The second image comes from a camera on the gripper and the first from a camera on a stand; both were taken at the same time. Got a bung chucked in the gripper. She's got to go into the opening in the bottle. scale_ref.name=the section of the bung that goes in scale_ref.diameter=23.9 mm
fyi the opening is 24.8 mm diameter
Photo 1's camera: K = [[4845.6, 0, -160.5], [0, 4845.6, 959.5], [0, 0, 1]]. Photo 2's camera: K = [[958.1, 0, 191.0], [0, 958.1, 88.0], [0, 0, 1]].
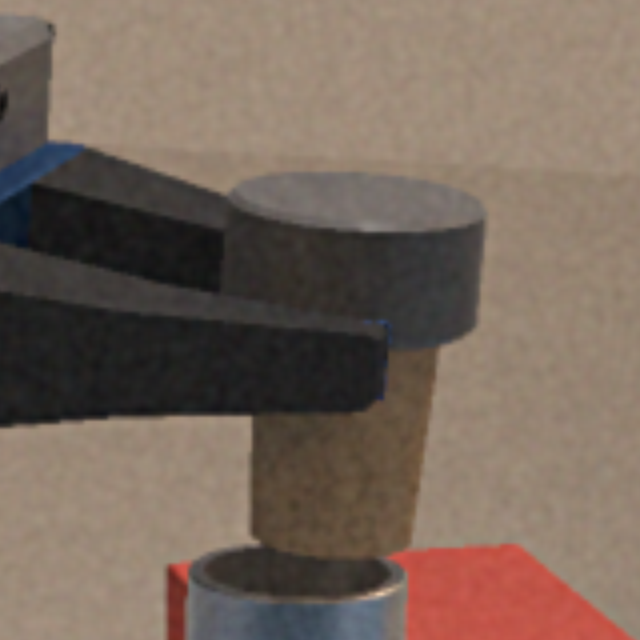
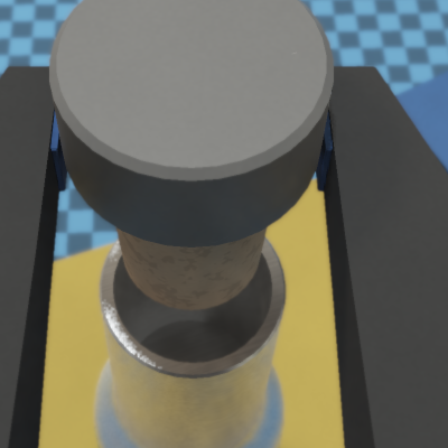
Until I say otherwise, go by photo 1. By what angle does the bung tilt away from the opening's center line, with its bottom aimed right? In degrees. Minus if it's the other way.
-2
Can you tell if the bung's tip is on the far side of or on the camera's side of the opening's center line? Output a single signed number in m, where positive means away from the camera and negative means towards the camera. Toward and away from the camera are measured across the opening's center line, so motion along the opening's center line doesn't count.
-0.001
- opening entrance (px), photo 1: [297, 570]
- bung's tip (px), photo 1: [330, 536]
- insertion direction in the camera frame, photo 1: [0.00, 0.94, 0.35]
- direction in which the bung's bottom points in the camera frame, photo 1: [-0.04, 0.93, 0.35]
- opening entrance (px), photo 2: [192, 285]
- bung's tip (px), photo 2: [191, 245]
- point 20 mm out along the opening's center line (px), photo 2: [194, 224]
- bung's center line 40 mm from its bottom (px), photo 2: [191, 83]
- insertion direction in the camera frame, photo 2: [-0.01, 0.59, 0.81]
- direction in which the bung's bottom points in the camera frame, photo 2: [0.00, 0.62, 0.79]
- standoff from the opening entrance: 0.005 m
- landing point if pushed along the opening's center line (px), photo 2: [191, 260]
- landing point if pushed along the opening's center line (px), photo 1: [329, 573]
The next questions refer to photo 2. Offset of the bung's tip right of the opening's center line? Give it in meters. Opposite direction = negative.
0.000
